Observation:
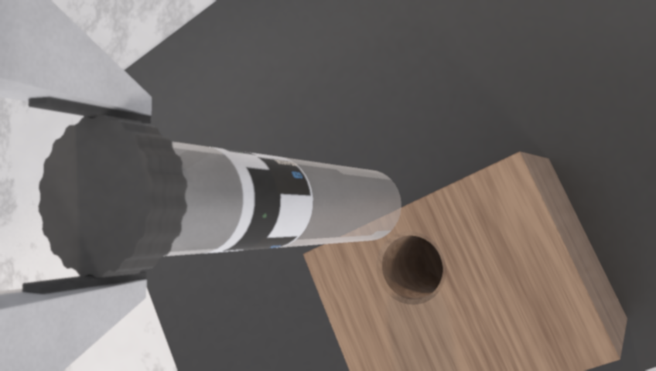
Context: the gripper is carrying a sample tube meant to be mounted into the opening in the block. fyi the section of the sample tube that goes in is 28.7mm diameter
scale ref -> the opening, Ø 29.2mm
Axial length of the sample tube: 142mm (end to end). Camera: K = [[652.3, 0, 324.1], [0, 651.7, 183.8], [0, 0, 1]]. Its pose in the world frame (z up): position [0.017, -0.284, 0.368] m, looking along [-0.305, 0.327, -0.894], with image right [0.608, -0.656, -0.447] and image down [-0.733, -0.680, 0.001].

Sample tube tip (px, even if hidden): x=369, y=205
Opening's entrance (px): x=410, y=267
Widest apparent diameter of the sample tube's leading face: 63 px
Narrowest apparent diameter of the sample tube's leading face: 56 px
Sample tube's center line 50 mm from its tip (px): x=307, y=203
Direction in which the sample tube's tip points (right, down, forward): [0.49, 0.04, 0.87]
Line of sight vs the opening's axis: 20°
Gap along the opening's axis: 33.5 mm
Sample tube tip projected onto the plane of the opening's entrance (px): x=397, y=203

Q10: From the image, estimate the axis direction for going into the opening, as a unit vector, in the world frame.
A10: [0.00, 0.00, -1.00]

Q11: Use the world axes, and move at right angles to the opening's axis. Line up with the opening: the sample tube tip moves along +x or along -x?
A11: -x

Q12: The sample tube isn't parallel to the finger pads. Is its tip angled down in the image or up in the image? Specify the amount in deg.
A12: Down, 1°

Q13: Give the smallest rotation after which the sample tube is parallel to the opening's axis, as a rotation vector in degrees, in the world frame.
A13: [4, 0, 0]

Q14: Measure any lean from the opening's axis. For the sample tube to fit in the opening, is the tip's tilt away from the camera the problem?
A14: No

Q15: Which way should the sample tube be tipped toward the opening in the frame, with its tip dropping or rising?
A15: rising

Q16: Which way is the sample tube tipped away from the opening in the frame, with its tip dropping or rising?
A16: dropping
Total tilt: 4°
